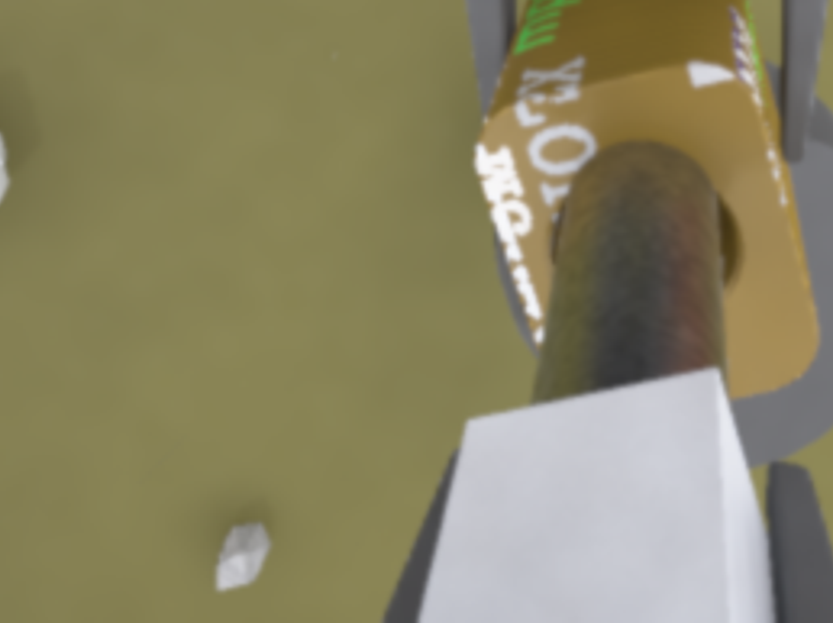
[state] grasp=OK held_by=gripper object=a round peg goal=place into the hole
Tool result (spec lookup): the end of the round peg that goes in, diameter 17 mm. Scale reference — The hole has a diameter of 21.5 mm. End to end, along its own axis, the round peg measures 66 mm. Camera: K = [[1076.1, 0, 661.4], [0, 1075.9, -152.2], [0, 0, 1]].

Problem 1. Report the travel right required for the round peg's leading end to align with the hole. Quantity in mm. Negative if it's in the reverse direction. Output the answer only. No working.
0.5
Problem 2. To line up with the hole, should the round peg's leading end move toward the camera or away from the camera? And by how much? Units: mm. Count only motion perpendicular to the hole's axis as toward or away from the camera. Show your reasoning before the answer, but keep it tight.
Tip at (641, 208), hole at (643, 252)
Gap along the axis ≈ 1.2 mm
Pushed straight in, it lands at (641, 201)
Its miss has a component of 50.8 px toward the camera
Scale that way ≈ 7.74 px/mm
Offset = 50.8 / 7.74 = 6.6 mm
Answer: away, 6.6 mm
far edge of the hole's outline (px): (639, 333)
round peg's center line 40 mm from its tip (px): (624, 513)
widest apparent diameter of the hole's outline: 188 px
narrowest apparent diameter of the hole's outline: 163 px
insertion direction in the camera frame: [0.01, -0.25, 0.97]
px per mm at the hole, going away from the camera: 7.6
